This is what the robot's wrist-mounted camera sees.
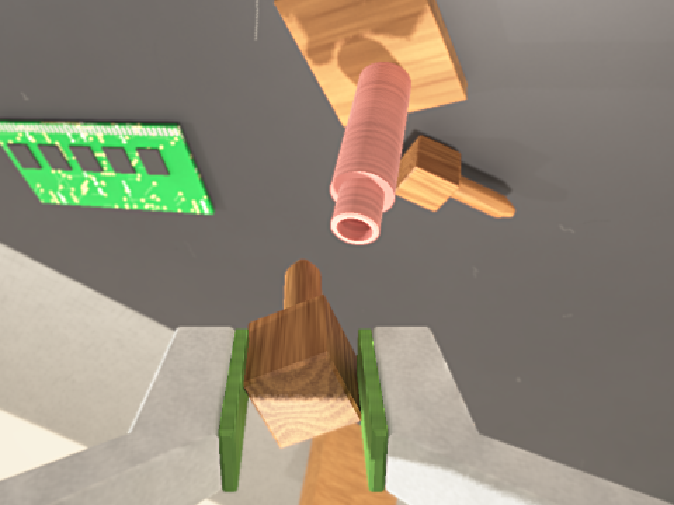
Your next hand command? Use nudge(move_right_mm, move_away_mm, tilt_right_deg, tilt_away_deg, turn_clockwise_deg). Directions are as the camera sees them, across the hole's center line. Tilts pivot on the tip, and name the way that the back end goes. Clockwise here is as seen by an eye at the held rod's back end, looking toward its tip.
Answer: nudge(8.5, -5.9, -9, 25, 0)
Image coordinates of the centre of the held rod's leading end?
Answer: (303, 265)
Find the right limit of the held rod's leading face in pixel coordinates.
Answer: (310, 266)
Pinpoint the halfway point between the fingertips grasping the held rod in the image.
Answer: (303, 354)
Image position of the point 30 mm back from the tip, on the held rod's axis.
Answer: (303, 372)
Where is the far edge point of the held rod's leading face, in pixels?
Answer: (302, 271)
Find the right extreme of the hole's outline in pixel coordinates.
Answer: (372, 234)
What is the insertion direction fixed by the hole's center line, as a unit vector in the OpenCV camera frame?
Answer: [0.23, -0.67, 0.71]
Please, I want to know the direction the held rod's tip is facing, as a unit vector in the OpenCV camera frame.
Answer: [0.00, -0.34, 0.94]
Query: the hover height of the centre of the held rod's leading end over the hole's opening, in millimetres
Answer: 7.5 mm
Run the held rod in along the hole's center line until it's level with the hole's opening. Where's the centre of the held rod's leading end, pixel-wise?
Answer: (311, 236)
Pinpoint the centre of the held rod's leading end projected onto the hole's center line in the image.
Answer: (348, 260)
